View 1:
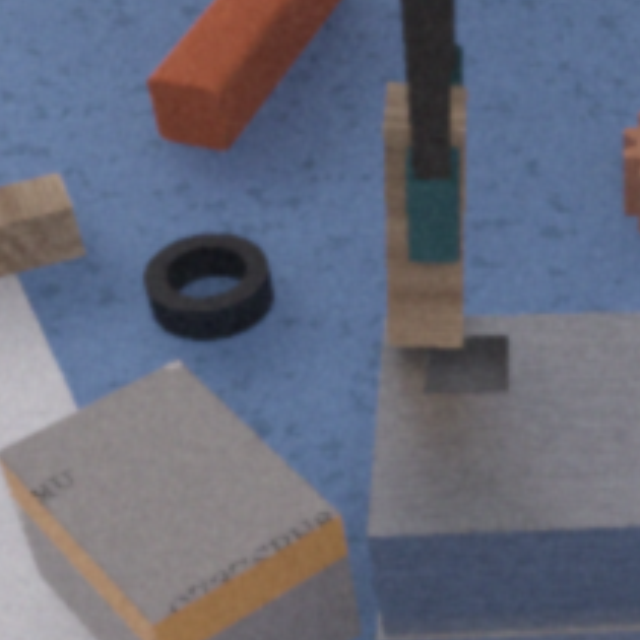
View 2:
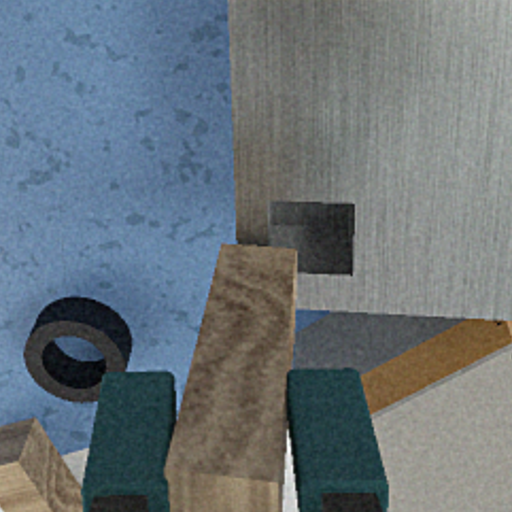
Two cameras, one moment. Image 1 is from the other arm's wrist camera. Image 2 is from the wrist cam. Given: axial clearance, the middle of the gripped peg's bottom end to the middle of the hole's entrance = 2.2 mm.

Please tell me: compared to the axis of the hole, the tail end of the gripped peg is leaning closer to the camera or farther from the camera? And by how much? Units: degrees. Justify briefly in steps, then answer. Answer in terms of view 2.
Tip at [258, 278]
30 mm back along its center line: [239, 401]
If it were straight, that would be at [248, 414]
The difference has a component of 11.7 px closer to the camera
At about 5.1 px/mm, that's 11.7 / 5.1 = 2.3 mm
Its tail end leans asin(2.3 / 30) = 4° that way, so its tip points farther from the camera
Answer: 4° closer
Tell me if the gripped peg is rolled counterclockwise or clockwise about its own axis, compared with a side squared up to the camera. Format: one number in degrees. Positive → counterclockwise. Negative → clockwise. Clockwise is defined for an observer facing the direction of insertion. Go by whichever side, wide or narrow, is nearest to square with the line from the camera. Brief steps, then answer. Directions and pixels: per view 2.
Across its tip, its midline runs from [222, 275] to [295, 281]
Square to the camera, that would run from [222, 271] to [295, 286]
So it's rolled about 8° counterclockwise
Answer: 8
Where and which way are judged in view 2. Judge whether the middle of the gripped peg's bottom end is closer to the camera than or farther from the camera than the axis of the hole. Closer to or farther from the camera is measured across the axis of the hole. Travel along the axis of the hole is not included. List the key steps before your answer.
View 2: tip at [258, 278], hole at [310, 238]
View 1: tip at [426, 322], hole at [467, 364]
Let g be the gap along the axis, d the offset away from view 2's camera, and s the offset to the right in view 2
s ≈ -9.4 mm
In view 2 it looks 7.4 mm out along the axis: 0.6 g + 0.8 d + 0.04 s = 7.4
In view 1 it looks -7.0 mm across the axis (right is positive): -0.99 d - 0.11 s = -7.0
Solving: g = 2.1 mm, d = 8.1 mm
Answer: farther
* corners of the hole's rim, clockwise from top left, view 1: [427, 337], [509, 335], [509, 391], [424, 394]
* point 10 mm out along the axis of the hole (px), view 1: [463, 325]
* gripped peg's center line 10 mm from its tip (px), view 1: [426, 282]
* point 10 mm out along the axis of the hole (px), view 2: [311, 274]
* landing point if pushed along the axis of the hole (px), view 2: [259, 270]
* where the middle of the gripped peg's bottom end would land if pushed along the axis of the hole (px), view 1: [427, 331]
